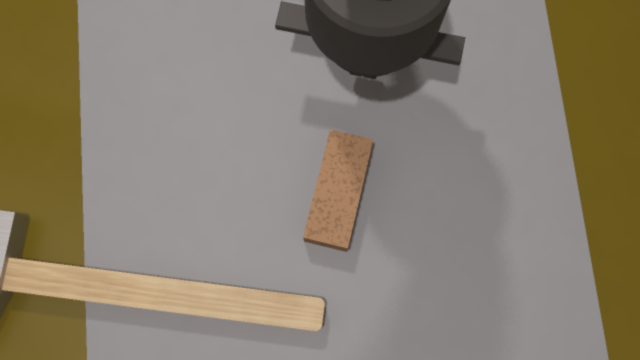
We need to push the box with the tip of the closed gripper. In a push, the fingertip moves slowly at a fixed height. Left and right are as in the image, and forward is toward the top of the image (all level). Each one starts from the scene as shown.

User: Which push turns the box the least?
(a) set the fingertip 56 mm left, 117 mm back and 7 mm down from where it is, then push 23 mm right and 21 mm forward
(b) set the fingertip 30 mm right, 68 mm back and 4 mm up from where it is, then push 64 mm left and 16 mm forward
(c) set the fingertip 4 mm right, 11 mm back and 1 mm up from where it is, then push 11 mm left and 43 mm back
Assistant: (c)

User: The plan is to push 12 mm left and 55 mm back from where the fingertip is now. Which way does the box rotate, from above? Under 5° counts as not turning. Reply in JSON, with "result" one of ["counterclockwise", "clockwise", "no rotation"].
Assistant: {"result": "no rotation"}

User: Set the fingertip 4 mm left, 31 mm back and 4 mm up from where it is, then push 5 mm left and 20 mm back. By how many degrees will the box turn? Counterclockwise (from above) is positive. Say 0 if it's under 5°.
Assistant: 0

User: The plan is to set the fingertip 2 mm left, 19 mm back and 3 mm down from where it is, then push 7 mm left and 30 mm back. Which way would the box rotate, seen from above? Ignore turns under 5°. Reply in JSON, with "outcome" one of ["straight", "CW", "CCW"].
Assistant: {"outcome": "straight"}

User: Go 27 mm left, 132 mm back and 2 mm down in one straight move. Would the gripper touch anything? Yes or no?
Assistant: Yes
